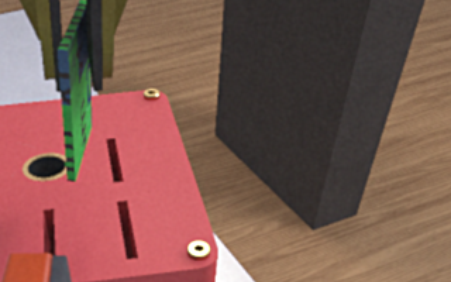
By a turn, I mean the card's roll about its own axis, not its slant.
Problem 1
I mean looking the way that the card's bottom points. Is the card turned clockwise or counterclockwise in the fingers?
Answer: clockwise
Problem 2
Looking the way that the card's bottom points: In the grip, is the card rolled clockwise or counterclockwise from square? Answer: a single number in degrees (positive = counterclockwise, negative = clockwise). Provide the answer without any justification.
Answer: -14
